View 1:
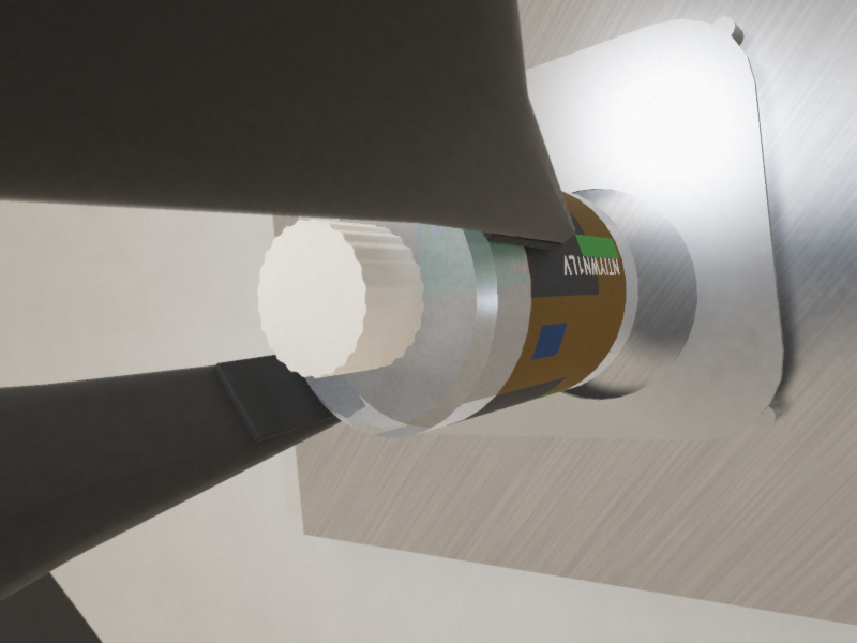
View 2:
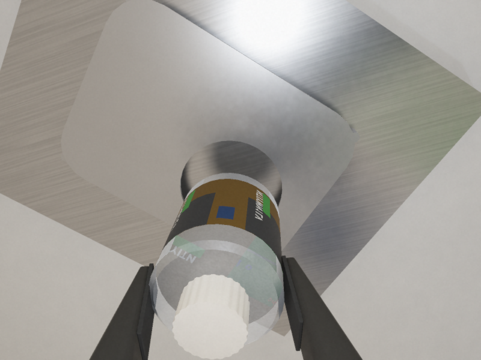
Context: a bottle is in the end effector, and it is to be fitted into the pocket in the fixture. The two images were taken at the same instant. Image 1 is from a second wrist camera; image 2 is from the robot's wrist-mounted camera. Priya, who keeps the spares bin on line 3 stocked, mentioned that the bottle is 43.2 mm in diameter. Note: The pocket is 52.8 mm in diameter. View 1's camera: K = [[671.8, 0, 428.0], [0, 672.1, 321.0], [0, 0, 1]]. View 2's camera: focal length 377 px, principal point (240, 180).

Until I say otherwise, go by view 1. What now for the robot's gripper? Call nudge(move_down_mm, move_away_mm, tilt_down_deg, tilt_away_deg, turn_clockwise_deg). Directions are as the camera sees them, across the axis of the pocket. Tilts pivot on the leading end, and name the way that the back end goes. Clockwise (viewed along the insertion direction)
nudge(1.4, 2.0, 0, 0, 0)

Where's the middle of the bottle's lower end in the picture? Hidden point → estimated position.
(543, 291)

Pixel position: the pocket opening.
(588, 295)

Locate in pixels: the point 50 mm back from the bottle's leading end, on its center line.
(393, 296)

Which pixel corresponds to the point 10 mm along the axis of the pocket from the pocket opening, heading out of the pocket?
(570, 296)

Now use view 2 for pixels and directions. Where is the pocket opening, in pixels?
(230, 189)

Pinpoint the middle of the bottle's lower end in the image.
(230, 215)

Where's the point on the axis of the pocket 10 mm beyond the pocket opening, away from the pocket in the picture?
(228, 198)

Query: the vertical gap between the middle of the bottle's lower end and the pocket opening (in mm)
27.4 mm

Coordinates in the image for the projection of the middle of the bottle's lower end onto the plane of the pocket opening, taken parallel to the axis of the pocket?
(235, 189)

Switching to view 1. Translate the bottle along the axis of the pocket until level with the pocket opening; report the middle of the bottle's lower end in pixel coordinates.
(595, 289)
